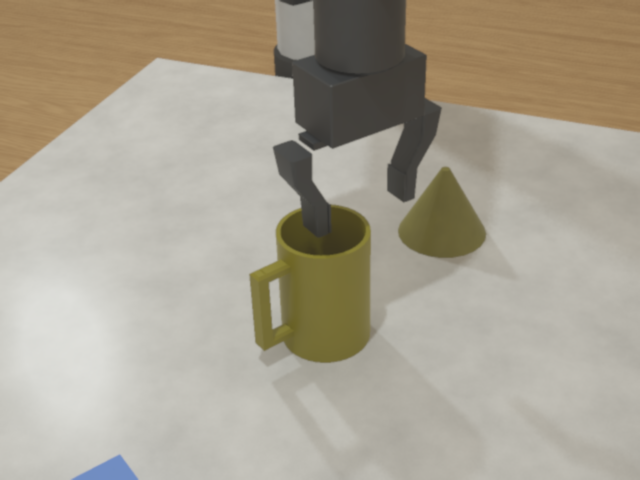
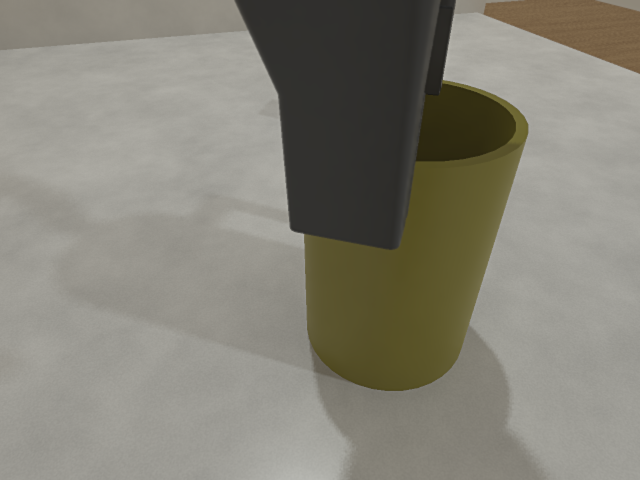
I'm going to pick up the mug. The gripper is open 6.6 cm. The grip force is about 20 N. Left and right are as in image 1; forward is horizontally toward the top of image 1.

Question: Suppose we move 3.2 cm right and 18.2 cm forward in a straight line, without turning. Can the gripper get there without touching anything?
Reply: Yes.
